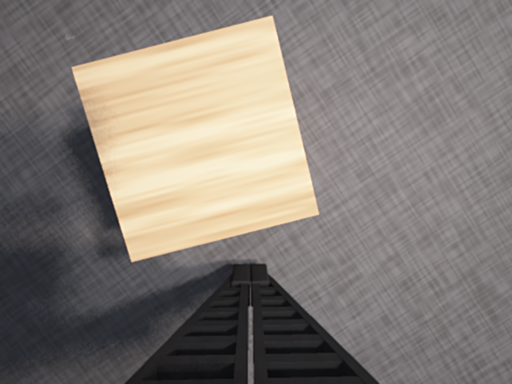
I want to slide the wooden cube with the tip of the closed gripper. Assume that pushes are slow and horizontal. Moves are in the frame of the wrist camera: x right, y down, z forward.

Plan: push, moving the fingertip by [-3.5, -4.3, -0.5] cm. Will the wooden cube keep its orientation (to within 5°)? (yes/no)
no

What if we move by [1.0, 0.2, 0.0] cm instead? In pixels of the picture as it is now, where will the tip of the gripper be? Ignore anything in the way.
[272, 279]
